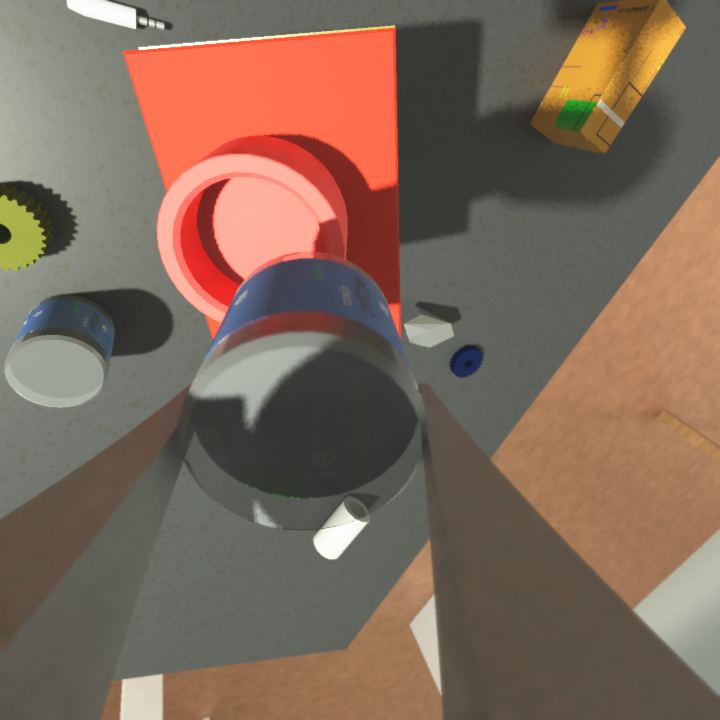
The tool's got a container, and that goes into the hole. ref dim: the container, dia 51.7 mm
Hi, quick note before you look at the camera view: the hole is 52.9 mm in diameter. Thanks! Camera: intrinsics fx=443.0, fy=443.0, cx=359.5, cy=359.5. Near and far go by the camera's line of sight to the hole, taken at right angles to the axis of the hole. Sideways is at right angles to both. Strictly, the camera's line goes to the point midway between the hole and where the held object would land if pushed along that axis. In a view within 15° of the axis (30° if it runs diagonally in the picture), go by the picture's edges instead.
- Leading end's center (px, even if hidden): (311, 329)
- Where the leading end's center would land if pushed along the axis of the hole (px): (319, 284)
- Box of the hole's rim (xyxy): [178, 178, 325, 317]
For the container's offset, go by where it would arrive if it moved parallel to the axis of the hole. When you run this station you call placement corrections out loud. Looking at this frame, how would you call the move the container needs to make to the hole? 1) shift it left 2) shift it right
1
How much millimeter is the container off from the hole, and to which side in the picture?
26.3 mm to the right
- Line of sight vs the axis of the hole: 26°
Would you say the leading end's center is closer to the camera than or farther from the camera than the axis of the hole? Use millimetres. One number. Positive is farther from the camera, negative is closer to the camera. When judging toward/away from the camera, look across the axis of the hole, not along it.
2.6
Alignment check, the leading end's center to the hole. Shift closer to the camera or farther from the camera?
Closer
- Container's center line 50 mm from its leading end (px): (307, 424)
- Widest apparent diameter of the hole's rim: 153 px
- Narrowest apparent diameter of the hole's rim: 131 px
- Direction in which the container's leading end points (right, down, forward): [-0.08, -0.48, 0.87]
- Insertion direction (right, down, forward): [0.00, -0.58, 0.81]
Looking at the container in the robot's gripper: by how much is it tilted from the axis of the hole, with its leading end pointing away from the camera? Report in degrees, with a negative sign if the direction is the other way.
8
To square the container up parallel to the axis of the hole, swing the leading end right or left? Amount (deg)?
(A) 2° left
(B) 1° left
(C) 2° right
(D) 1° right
C
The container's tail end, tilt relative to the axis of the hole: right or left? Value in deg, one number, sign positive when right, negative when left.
2
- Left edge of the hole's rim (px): (179, 228)
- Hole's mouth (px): (252, 254)
